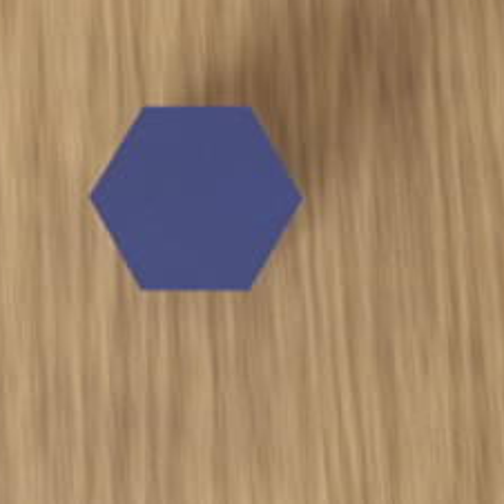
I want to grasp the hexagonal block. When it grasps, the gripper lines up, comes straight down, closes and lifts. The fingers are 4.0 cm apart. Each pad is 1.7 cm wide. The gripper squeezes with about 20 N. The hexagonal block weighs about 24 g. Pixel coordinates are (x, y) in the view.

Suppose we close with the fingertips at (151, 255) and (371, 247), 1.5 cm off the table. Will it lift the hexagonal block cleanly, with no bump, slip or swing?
No.
